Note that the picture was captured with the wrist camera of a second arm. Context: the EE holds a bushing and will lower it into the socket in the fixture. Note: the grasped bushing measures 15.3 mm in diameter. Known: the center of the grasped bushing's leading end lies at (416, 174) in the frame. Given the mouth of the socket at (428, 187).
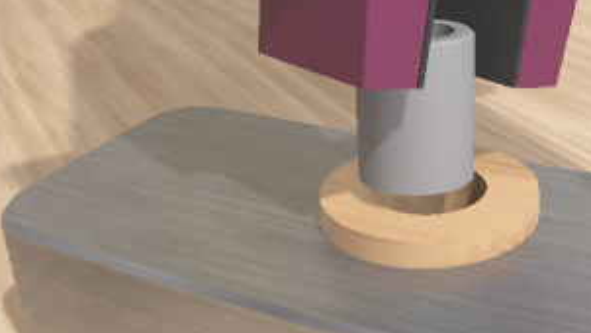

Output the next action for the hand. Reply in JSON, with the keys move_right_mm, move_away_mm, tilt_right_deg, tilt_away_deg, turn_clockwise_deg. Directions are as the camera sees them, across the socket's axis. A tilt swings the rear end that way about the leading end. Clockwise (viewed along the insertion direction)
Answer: {"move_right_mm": 1.6, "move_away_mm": 0.8, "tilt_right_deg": -2, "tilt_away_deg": -5, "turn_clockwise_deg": 0}

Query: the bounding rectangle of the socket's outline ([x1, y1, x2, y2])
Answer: [371, 162, 487, 215]

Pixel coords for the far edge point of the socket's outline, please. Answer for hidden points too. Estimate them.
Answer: (427, 163)

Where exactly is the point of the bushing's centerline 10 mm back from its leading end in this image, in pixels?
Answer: (415, 101)

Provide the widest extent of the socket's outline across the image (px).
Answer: 116 px

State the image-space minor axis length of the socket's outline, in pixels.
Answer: 52 px

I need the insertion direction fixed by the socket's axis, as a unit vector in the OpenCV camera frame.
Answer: [0.02, 0.93, 0.37]

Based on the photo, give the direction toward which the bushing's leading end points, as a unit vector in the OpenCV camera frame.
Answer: [0.00, 0.96, 0.28]

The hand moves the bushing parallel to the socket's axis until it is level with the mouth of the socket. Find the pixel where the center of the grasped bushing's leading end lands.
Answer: (417, 191)

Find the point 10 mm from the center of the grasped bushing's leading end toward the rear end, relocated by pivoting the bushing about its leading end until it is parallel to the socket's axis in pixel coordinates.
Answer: (413, 104)
